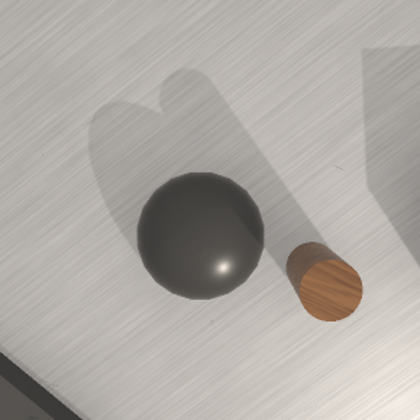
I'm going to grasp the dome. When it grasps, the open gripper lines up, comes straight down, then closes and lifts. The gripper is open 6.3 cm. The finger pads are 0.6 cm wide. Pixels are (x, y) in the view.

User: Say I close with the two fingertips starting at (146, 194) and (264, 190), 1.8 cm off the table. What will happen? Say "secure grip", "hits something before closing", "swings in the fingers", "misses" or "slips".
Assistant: slips
